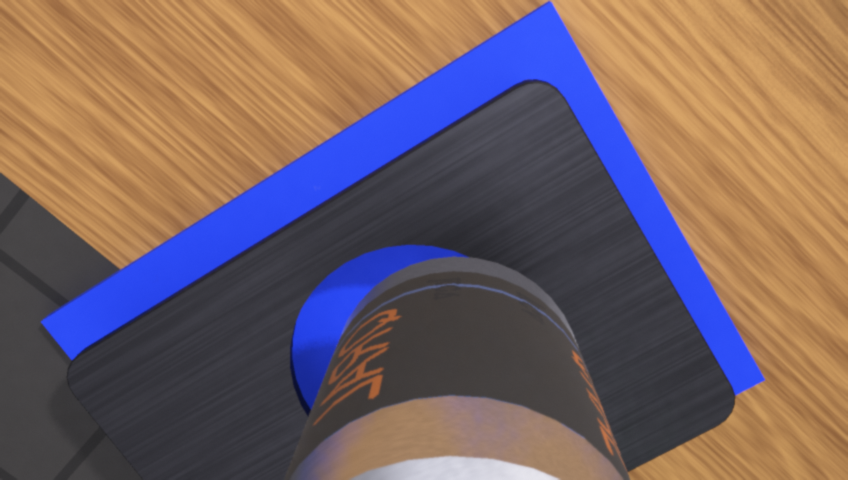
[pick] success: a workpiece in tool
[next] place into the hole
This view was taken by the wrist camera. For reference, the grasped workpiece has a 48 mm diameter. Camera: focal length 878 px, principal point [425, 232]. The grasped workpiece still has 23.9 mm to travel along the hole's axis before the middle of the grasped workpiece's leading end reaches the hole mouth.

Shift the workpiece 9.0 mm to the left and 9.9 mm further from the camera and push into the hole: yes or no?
No. Tilt the workpiece's tail end 5° further from the camera, pivoting on its leading end. Then make that move, and push it straight in.

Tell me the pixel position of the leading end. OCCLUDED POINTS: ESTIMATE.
[456, 371]

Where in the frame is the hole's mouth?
[414, 363]

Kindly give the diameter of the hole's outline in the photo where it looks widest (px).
249 px

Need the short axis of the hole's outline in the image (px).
226 px

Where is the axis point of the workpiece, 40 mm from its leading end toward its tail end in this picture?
[456, 469]

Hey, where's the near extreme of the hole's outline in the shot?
[415, 245]

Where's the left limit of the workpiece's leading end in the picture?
[346, 368]

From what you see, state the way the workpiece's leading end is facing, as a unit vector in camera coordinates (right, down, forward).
[0.04, -0.22, 0.98]

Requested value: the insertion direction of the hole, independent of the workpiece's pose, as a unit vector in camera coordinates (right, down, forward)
[0.02, -0.29, 0.96]

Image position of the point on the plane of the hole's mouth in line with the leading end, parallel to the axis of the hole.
[455, 324]
